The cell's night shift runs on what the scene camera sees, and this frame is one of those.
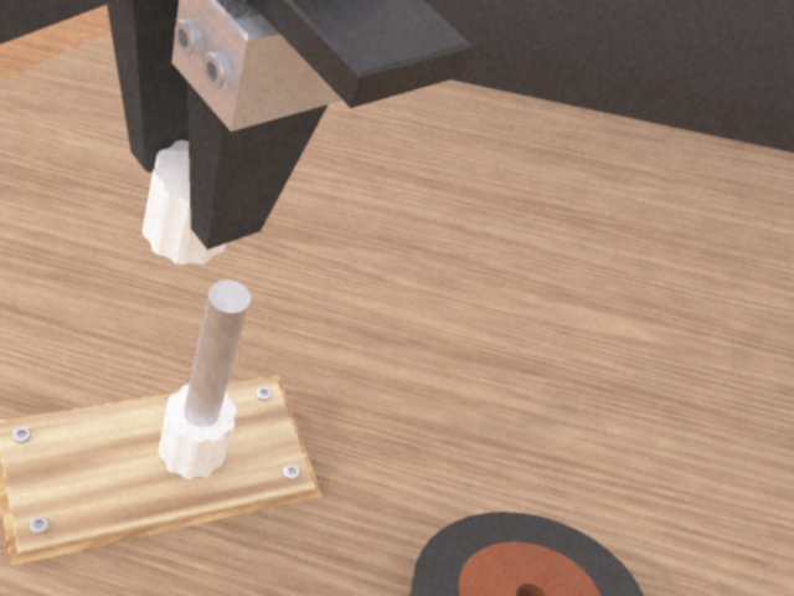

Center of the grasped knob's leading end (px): [185, 232]
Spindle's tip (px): [229, 296]
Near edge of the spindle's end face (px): [226, 312]
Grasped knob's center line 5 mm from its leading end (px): [189, 216]
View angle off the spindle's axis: 40°
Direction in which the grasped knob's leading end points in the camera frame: [-0.31, 0.58, 0.75]
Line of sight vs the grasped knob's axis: 41°
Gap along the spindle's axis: 11 mm
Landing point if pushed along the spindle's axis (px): [179, 265]
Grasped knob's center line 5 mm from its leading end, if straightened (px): [188, 215]
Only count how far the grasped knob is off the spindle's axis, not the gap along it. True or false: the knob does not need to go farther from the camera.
True
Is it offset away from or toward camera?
Away
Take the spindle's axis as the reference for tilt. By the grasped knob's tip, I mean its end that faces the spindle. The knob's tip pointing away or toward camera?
away
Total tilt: 3°
